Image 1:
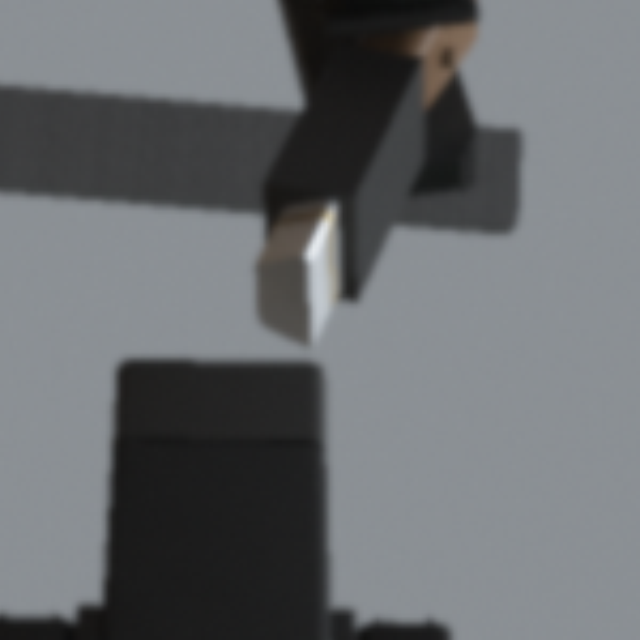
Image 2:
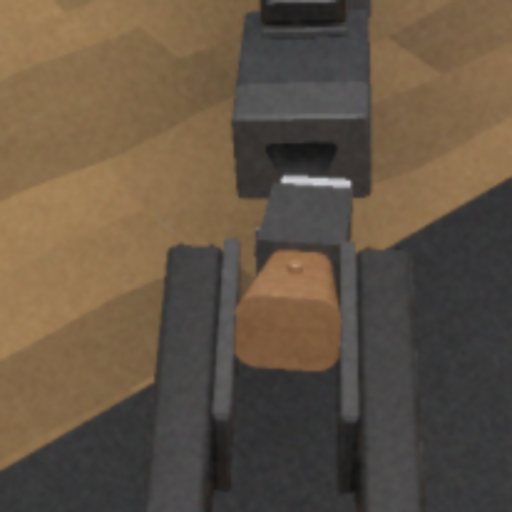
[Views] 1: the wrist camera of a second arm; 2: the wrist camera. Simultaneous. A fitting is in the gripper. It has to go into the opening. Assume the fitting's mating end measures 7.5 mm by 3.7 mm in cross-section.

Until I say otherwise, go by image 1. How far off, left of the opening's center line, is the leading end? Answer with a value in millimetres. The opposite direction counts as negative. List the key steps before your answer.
Leading end at (283, 299), opening at (219, 454)
Gap along the axis ≈ 11.6 mm
Pushed straight in, it lands at (284, 429)
Its miss has a component of 64.8 px right
Scale that way ≈ 16.96 px/mm
Offset = 64.8 / 16.96 = 3.8 mm
=> -3.8
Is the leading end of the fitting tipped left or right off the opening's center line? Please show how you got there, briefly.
Leading end at (283, 299)
30 mm back along its center line: (409, 43)
If it were straight, that would be at (281, 18)
The difference has a component of 128.5 px right
At about 14.26 px/mm, that's 128.5 / 14.26 = 9.0 mm
Its rear end leans asin(9.0 / 30) = 17° that way, so its leading end points left
=> left
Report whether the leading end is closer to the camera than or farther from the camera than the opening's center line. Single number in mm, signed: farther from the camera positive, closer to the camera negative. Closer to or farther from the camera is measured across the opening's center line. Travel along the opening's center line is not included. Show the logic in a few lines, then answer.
Image 1: leading end at (283, 299), opening at (219, 454)
Image 2: leading end at (316, 193), opening at (302, 159)
Let g be the gap along the axis, d the offset away from image 1's camera, and s the offset to the right in image 1
s ≈ 3.8 mm
In image 1 it looks 9.6 mm out along the axis: 0.7 g - 0.72 d + 0.01 s = 9.6
In image 2 it looks 1.8 mm across the axis (right is positive): -1.0 d - 0.08 s = 1.8
Solving: g = 11.5 mm, d = -2.1 mm
=> -2.1
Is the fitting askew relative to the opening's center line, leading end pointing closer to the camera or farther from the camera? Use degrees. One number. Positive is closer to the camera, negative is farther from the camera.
2
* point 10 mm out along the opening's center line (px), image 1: (221, 341)
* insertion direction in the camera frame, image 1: [0.00, 0.63, -0.78]
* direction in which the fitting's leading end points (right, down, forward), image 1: [-0.30, 0.57, -0.76]
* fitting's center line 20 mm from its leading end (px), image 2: (301, 262)
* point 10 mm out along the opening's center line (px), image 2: (298, 212)
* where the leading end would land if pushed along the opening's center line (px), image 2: (319, 131)
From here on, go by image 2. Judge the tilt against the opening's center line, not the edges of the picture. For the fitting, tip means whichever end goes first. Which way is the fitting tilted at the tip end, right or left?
Right
